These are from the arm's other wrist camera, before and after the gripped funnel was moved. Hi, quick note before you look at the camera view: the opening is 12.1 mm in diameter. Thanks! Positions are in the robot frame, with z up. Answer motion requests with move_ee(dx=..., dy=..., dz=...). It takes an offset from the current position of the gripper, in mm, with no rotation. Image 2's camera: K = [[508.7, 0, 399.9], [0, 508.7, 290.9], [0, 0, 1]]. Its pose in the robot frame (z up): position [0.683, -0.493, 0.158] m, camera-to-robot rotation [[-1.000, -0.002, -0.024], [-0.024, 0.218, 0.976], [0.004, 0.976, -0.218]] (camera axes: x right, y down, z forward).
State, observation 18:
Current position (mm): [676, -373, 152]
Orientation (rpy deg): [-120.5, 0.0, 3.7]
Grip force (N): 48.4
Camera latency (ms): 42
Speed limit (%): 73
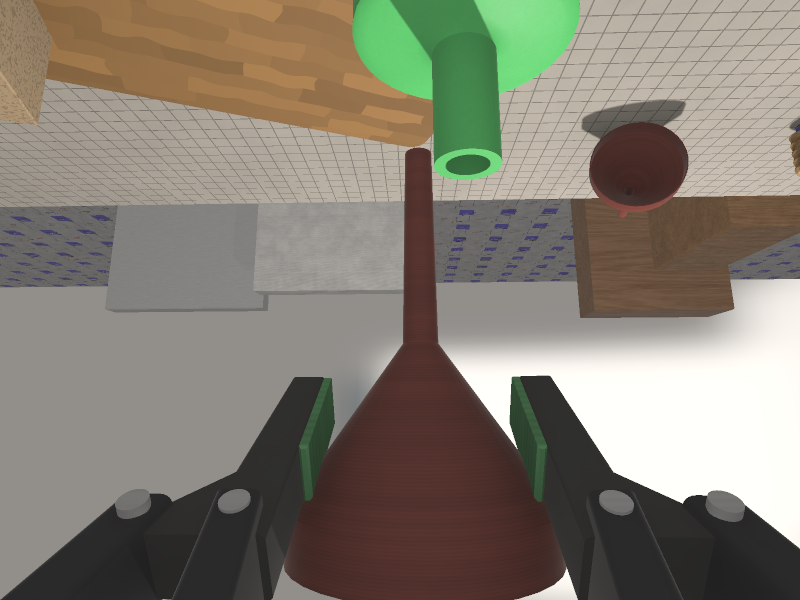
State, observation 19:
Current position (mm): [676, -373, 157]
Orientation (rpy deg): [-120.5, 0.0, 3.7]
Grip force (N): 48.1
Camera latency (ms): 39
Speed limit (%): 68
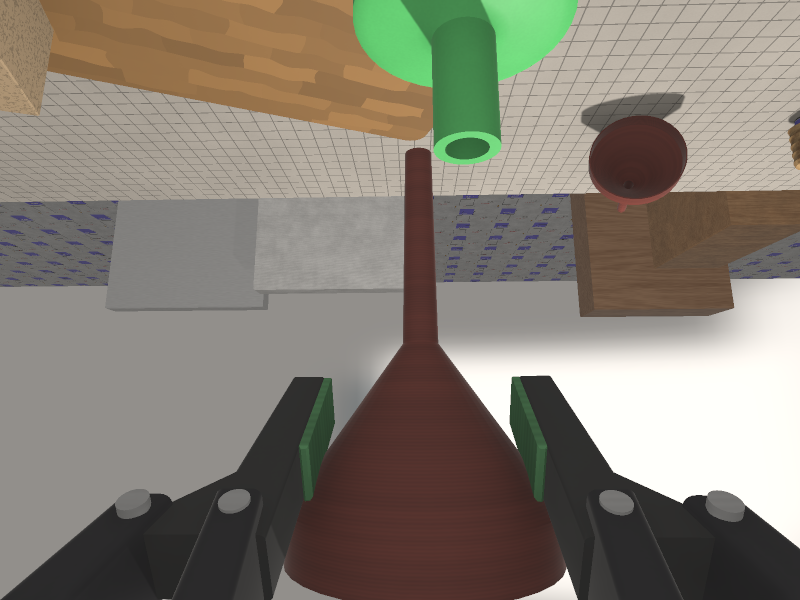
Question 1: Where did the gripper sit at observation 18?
[676, -373, 152]

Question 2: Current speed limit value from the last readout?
68%

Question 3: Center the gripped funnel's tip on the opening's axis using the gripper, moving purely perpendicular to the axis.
move_ee(dx=-14, dy=10, dz=0)
